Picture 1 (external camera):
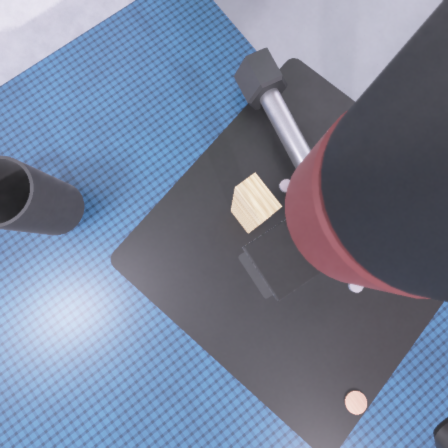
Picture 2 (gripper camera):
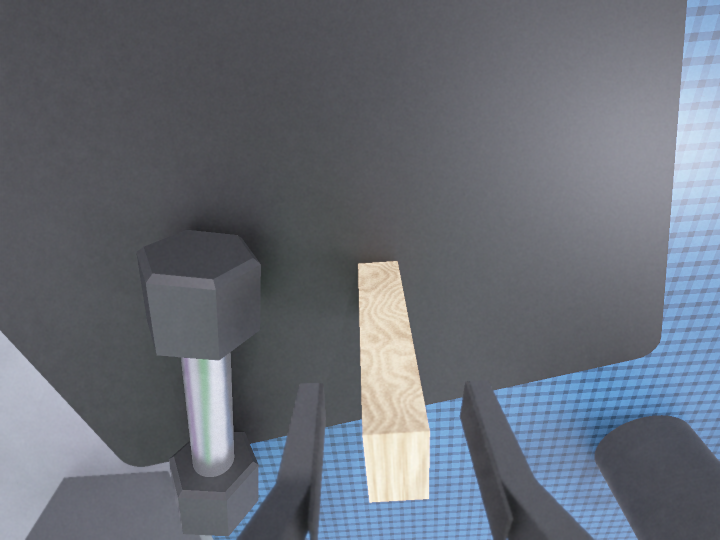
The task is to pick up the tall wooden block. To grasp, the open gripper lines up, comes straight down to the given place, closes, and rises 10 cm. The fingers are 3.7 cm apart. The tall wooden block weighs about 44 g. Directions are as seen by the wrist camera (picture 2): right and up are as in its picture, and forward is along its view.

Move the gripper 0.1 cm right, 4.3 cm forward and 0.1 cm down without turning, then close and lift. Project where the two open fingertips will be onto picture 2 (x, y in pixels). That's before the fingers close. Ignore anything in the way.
(336, 366) and (436, 365)

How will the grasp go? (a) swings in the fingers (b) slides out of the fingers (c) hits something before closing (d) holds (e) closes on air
d

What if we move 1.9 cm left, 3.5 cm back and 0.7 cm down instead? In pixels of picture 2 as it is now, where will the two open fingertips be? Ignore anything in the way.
(208, 497) and (407, 494)

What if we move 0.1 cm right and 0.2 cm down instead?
(328, 406) and (465, 404)

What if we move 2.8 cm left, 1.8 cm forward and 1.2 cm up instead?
(237, 344) and (357, 343)

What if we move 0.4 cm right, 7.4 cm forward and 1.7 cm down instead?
(348, 389) and (431, 387)

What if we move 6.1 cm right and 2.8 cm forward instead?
(514, 375) and (624, 373)

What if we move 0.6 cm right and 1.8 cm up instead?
(347, 332) and (484, 330)

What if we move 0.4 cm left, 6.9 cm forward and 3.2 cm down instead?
(328, 424) and (414, 423)

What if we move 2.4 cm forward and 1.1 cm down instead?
(330, 413) and (444, 411)
